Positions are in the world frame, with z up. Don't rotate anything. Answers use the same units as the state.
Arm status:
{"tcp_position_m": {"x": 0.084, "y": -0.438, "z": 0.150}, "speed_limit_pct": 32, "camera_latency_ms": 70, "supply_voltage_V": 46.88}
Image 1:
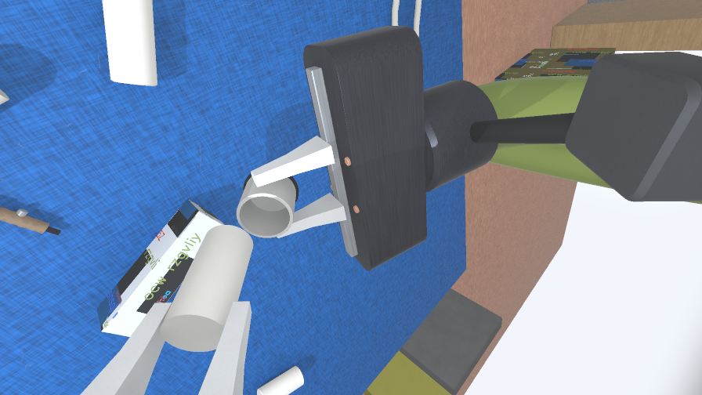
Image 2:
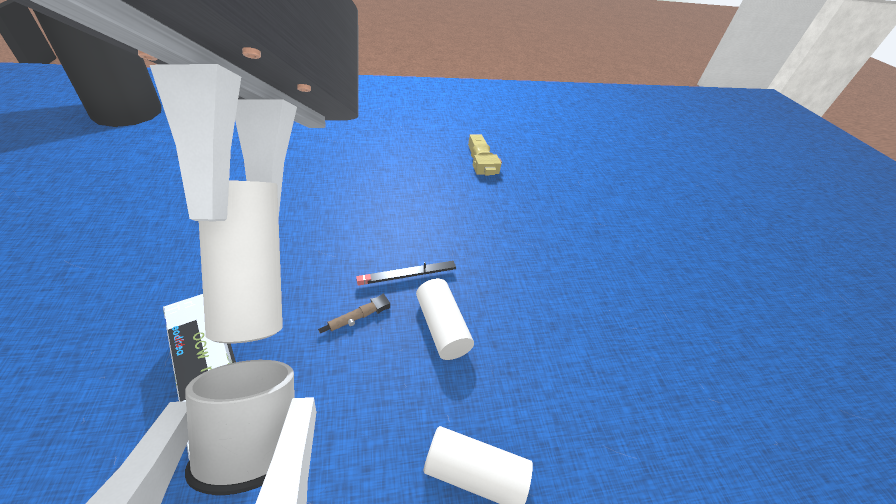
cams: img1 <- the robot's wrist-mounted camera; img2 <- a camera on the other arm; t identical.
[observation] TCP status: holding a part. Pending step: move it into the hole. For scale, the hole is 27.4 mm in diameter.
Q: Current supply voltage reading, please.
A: 46.88 V
